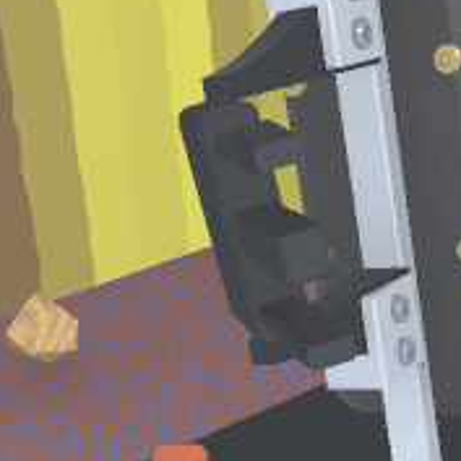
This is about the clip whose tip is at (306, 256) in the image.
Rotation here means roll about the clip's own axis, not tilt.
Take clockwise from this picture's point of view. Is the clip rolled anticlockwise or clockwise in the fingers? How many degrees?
anticlockwise, 5°
